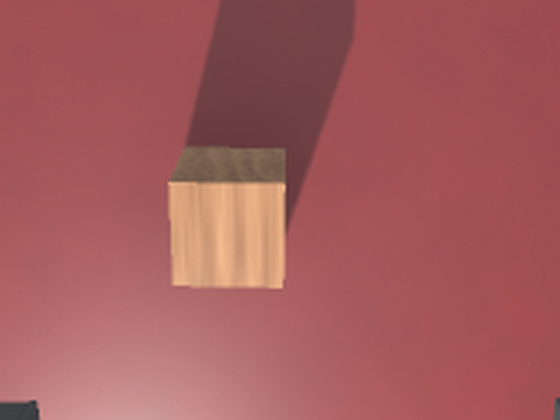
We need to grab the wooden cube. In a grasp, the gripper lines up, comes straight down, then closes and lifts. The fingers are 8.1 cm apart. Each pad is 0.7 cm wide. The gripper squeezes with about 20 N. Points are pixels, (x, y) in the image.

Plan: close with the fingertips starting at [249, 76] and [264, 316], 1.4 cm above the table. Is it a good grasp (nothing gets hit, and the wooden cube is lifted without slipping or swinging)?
Yes
